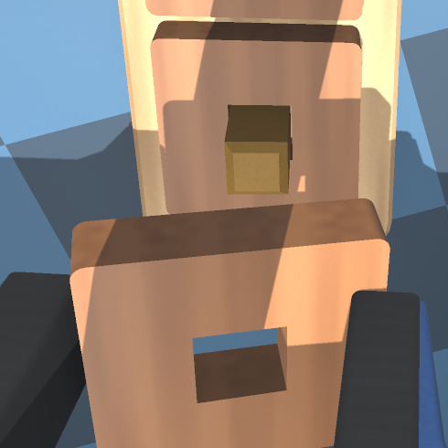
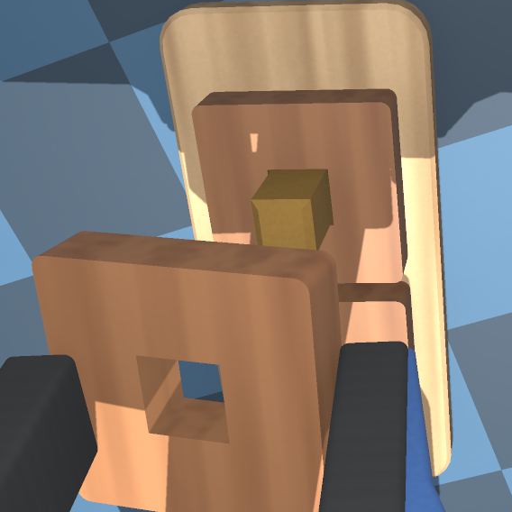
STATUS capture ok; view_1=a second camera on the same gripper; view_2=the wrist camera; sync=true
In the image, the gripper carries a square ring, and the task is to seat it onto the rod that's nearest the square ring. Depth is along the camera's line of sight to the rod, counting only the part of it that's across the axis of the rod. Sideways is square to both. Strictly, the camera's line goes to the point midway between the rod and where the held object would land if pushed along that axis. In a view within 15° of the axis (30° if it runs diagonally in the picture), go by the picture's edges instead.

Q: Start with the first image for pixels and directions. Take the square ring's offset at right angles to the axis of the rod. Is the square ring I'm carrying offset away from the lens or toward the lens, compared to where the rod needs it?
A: It's offset toward the lens.

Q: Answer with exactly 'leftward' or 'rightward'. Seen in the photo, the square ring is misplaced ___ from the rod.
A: leftward

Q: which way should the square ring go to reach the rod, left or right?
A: right

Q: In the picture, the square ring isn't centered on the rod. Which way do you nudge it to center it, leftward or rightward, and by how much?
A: Rightward, 0.9 mm

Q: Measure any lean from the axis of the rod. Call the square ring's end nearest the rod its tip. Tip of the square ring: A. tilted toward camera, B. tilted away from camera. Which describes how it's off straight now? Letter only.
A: A

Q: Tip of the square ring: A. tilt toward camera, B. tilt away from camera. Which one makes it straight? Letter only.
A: B

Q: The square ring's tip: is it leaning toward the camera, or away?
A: toward

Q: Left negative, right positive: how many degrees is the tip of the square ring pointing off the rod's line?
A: -10°

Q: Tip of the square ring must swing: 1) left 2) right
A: 2
